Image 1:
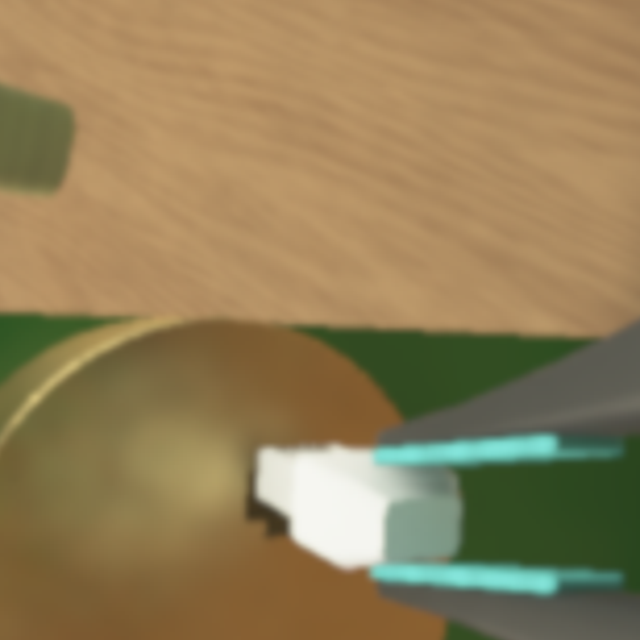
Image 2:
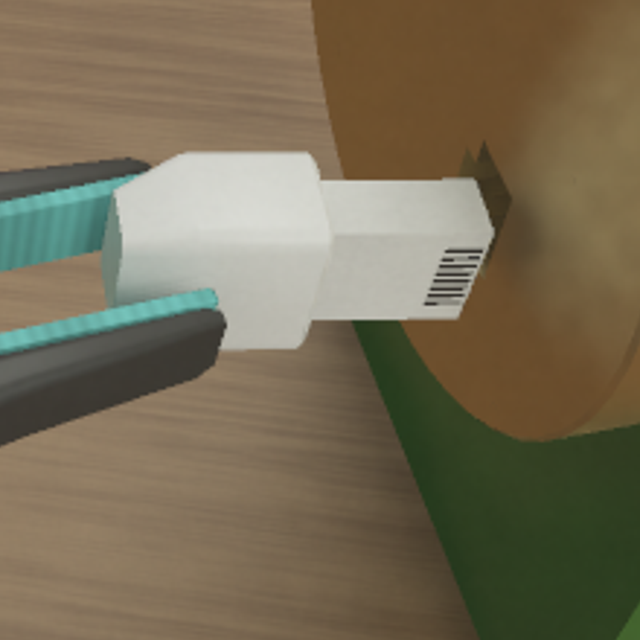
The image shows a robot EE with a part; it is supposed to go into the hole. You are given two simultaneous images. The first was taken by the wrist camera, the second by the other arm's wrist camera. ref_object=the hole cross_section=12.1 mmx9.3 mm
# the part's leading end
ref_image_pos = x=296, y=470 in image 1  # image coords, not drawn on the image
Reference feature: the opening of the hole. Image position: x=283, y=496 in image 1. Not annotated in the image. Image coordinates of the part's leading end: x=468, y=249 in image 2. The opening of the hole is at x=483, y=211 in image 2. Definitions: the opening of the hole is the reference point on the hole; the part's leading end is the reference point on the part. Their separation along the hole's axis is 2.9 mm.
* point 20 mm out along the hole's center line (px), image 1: x=366, y=511
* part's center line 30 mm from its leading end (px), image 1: x=408, y=523
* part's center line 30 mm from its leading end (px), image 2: x=143, y=253
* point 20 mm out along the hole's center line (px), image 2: x=274, y=248
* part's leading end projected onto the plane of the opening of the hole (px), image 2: x=498, y=244
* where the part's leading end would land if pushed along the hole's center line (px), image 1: x=285, y=469
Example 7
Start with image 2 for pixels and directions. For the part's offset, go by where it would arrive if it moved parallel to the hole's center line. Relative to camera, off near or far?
Near
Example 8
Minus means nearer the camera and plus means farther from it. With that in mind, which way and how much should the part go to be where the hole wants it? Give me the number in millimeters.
+2.2 mm
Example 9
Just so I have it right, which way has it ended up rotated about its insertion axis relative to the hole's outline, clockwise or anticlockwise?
Anticlockwise
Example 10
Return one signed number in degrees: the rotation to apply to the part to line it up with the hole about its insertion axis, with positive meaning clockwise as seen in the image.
4
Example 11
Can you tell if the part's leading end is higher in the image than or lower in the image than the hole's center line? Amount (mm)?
lower, 3.2 mm
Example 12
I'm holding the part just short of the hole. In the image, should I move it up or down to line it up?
up
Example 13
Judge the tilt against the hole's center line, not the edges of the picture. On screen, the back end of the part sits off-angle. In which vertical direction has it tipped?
Up
